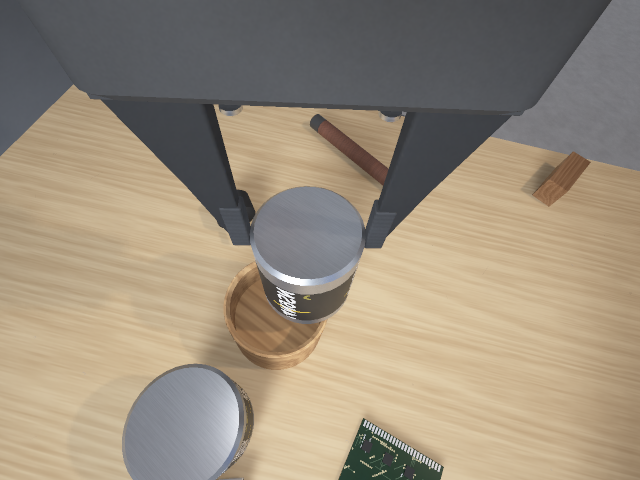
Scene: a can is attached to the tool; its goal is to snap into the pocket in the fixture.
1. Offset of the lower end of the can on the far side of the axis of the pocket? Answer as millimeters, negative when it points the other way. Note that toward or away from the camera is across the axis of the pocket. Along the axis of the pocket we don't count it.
+13

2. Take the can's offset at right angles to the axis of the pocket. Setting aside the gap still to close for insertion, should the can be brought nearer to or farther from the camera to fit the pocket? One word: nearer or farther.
nearer

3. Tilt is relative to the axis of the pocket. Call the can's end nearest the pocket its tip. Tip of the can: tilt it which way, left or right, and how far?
3° to the left

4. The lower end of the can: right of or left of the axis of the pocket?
right

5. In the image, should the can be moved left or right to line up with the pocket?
Left

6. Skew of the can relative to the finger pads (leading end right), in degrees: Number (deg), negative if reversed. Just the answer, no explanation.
0

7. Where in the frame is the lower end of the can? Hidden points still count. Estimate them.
(307, 282)

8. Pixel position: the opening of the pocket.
(277, 302)

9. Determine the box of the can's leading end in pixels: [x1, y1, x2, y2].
[267, 248, 345, 321]

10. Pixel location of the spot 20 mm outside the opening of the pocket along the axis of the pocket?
(277, 290)

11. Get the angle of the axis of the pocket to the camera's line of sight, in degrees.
19 degrees

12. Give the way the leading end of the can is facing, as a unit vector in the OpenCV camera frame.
[-0.04, 0.50, 0.87]

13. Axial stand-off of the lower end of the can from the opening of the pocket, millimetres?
1 mm

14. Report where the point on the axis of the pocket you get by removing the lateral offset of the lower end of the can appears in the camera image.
(277, 301)

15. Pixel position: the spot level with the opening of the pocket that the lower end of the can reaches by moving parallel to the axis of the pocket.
(306, 283)

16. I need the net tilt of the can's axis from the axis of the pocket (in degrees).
3 degrees
